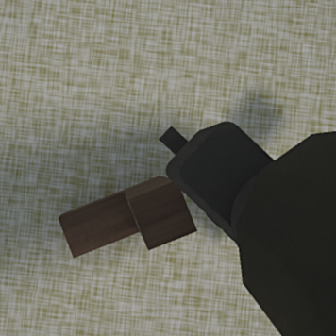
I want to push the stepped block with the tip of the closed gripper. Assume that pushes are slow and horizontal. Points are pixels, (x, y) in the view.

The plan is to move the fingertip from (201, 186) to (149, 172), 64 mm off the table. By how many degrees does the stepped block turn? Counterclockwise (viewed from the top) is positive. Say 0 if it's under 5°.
27
